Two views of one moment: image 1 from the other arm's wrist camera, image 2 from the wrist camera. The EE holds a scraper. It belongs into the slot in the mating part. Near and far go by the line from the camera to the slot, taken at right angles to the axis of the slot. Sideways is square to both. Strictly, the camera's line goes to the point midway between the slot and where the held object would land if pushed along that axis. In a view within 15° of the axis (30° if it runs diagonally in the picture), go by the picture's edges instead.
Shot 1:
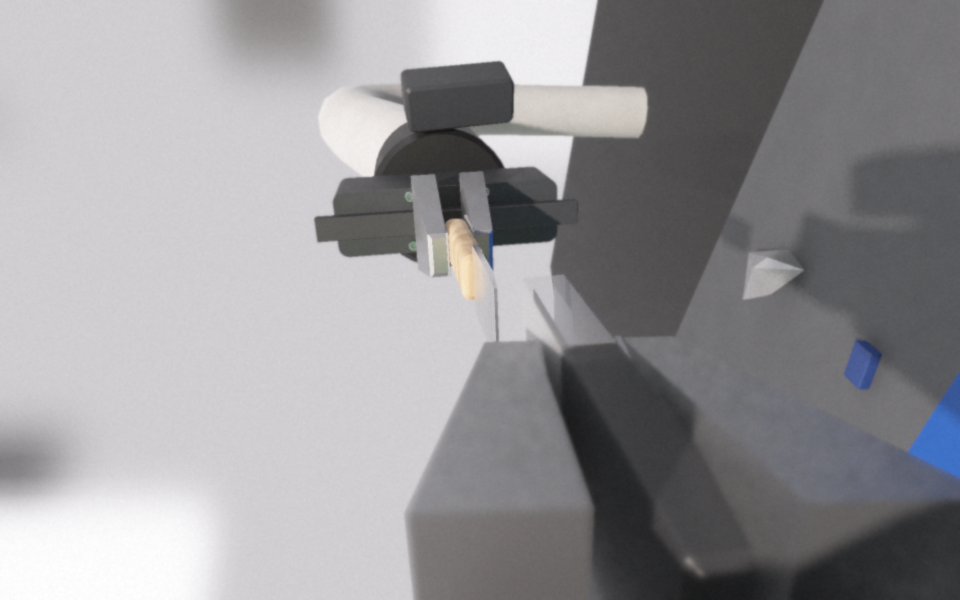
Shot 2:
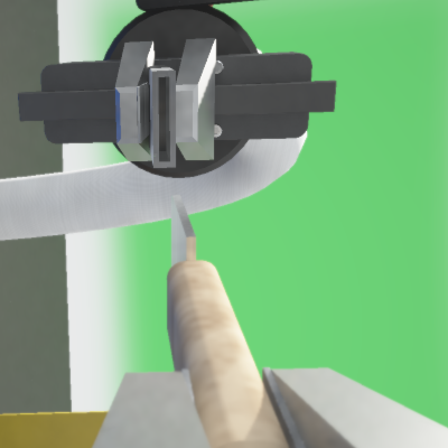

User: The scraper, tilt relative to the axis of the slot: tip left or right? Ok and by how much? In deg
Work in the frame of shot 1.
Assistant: right, 2 deg
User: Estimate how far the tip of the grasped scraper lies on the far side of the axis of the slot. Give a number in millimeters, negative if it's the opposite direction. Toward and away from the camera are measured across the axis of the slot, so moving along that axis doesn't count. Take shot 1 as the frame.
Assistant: +18.9
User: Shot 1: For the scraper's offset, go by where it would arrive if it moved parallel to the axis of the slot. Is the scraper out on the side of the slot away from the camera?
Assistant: Yes
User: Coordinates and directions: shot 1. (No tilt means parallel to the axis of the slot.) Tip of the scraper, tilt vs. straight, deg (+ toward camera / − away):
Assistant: 2°
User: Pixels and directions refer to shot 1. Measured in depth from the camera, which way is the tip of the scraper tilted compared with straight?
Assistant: Toward the camera
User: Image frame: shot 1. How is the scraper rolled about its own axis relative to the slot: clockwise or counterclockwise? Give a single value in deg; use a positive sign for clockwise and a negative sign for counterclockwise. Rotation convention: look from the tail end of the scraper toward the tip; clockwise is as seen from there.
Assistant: 0
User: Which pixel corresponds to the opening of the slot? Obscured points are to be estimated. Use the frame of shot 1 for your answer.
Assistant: (543, 357)
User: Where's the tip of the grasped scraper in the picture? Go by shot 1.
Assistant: (496, 321)
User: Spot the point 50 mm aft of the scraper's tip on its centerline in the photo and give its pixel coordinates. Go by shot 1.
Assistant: (471, 268)
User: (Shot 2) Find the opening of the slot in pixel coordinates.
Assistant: (164, 120)
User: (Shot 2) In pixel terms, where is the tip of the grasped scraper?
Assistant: (173, 235)
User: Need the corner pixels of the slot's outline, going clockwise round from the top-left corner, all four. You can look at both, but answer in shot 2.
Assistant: (158, 77), (169, 76), (170, 161), (159, 162)
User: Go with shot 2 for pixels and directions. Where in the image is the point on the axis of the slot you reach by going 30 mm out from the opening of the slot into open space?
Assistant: (170, 131)
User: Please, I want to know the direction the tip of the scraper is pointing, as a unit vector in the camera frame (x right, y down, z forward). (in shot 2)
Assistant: [0.02, -0.41, 0.91]
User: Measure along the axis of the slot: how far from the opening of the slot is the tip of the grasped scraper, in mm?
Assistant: 59.7 mm
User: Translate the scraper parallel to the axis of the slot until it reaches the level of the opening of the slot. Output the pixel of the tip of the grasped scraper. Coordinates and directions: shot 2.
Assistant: (161, 186)
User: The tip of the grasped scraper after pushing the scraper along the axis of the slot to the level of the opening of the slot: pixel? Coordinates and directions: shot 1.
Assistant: (550, 457)
